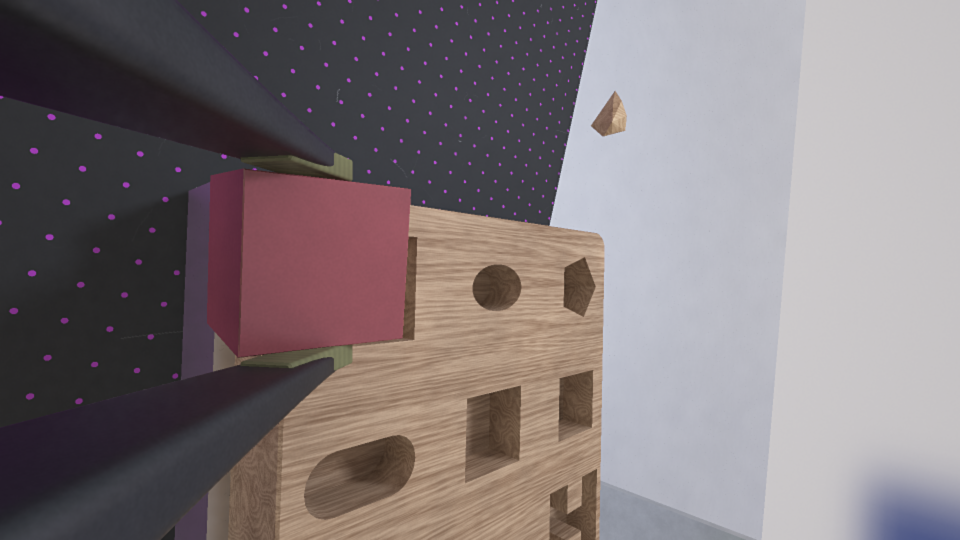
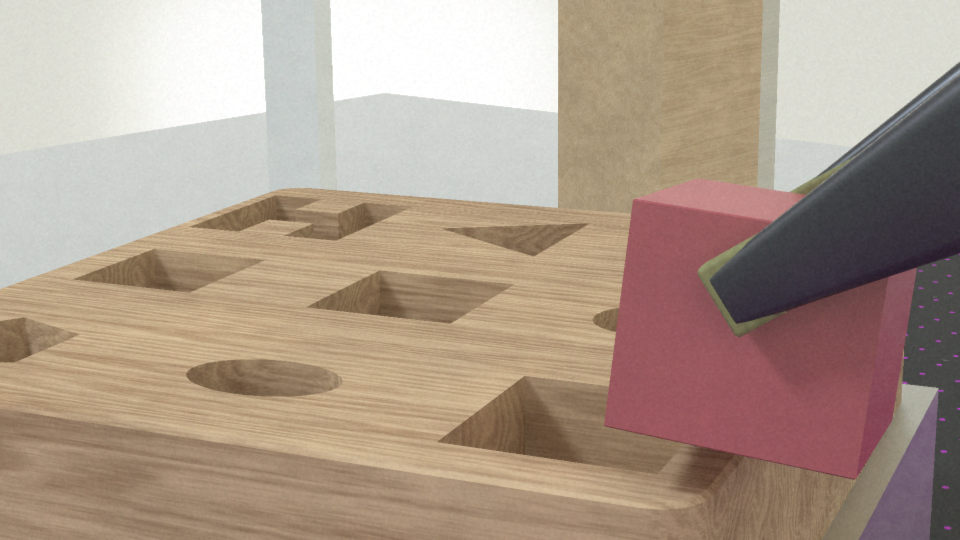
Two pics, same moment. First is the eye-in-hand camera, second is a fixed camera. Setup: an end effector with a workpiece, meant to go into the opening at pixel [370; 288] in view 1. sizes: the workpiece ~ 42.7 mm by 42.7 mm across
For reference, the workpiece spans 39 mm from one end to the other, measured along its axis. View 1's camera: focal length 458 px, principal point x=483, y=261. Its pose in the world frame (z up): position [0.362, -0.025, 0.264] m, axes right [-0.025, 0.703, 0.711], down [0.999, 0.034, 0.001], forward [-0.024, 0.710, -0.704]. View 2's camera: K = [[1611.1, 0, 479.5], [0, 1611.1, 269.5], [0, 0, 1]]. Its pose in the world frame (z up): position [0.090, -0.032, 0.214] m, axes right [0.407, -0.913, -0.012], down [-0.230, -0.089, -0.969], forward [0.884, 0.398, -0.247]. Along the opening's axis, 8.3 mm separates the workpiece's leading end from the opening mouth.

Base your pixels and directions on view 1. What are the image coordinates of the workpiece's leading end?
x=285, y=251
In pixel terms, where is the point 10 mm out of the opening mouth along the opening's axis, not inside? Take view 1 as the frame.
x=385, y=289
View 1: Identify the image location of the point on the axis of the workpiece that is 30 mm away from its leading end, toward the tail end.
x=320, y=261
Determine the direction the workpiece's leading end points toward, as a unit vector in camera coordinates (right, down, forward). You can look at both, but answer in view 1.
[-0.64, -0.10, 0.76]
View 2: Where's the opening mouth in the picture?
x=585, y=420
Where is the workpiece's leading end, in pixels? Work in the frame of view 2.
x=753, y=424
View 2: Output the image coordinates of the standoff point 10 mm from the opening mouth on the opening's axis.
x=585, y=371
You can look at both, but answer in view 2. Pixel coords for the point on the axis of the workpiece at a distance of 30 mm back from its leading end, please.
x=778, y=259
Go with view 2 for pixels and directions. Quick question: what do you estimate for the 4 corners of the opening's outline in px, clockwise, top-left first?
x=436, y=442, x=524, y=375, x=724, y=400, x=657, y=474
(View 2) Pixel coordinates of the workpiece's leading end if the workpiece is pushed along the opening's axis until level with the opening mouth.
x=752, y=468
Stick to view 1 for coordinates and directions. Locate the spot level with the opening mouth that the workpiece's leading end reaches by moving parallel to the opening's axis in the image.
x=275, y=251
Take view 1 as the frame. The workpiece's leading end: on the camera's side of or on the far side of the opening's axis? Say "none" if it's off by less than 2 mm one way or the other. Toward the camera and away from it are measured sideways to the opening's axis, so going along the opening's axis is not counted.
Camera's side
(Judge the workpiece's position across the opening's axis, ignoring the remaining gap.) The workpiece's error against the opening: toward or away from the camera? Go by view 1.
Toward
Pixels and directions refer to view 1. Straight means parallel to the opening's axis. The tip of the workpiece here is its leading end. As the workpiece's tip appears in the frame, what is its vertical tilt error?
Tip tilted up
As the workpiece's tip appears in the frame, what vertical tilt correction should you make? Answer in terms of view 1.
Tip tilted down
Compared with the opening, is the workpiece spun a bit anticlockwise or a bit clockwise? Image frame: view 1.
anticlockwise
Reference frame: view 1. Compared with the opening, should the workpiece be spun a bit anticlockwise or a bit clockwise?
clockwise
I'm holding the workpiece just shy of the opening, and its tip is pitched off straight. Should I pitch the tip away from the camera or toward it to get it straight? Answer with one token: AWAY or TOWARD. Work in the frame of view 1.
TOWARD
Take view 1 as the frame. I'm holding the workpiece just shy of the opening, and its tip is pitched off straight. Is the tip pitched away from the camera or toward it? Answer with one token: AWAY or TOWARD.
AWAY
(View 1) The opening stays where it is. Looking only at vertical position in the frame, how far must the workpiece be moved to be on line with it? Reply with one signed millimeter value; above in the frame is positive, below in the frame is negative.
-12.0 mm
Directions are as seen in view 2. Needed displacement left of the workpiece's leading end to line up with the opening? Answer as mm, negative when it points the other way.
31.2
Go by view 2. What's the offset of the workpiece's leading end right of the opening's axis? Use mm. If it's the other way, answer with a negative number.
31.2
